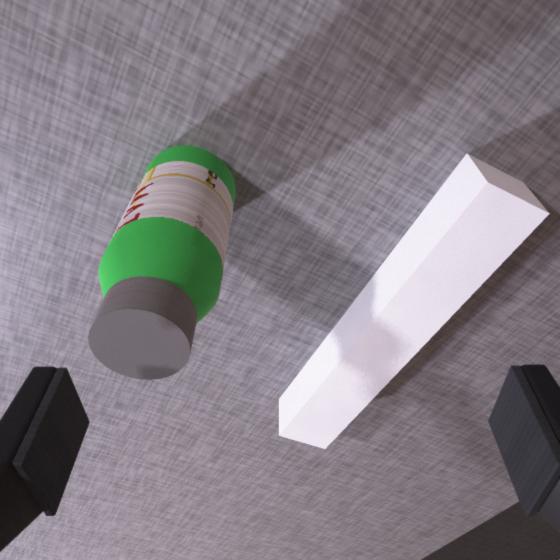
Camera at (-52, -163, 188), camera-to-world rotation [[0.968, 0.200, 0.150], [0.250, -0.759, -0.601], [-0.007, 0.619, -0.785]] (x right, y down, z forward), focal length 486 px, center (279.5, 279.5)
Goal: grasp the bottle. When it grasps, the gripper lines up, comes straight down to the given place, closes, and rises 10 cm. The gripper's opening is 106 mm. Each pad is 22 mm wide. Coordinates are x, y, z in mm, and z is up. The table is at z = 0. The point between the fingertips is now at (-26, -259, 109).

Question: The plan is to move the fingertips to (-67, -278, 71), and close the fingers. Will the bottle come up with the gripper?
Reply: Yes

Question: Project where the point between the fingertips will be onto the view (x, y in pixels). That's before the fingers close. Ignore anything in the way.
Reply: (151, 318)
